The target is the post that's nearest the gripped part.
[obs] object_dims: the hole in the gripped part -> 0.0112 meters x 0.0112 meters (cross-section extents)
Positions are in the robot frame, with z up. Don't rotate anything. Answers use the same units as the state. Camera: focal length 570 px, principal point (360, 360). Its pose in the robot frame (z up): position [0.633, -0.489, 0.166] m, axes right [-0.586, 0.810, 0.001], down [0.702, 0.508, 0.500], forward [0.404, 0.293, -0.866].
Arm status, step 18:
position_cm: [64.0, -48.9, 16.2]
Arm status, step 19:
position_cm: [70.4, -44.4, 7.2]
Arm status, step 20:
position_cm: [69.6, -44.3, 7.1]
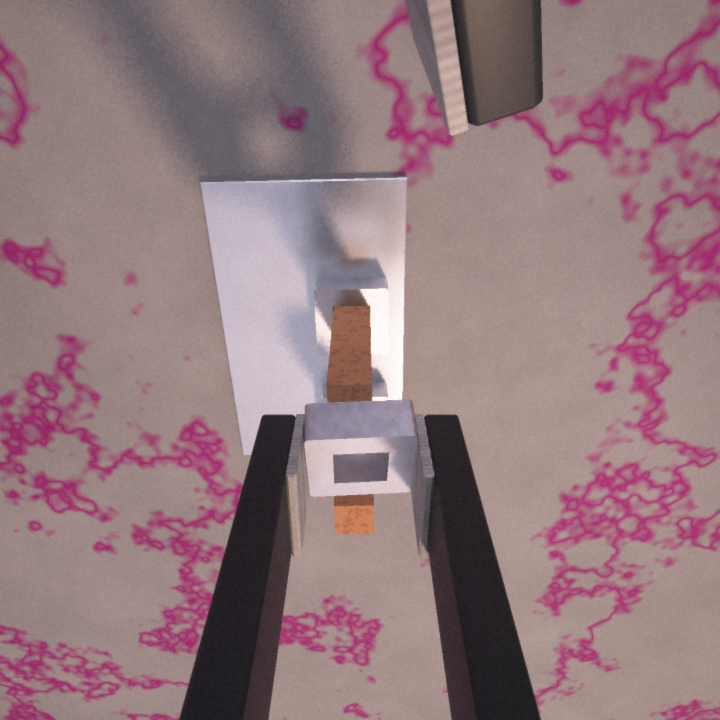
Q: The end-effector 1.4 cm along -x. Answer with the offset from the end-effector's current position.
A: [-1.4, 0.0, 0.0]
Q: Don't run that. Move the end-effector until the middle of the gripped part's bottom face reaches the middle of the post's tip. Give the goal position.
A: [69.8, -44.4, 5.8]
